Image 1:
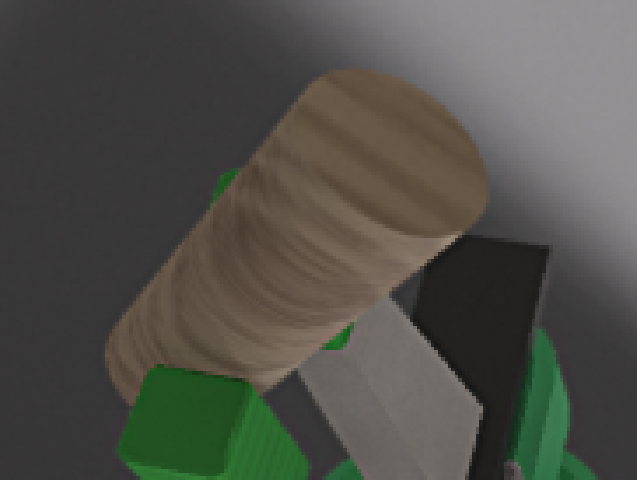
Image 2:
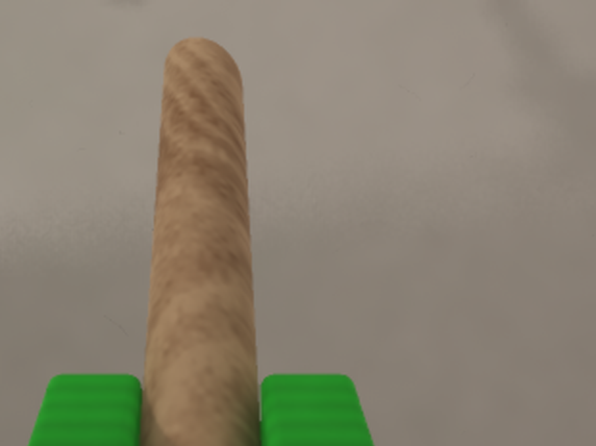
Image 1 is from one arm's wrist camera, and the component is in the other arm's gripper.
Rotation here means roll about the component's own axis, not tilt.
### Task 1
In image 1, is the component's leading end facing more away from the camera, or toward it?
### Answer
Toward
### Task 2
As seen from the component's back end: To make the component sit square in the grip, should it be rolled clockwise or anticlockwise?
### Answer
Clockwise
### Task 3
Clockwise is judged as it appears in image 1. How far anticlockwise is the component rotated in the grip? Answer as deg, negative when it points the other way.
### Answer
-14
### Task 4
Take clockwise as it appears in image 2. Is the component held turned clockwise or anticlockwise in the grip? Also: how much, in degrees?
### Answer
Anticlockwise, 14°
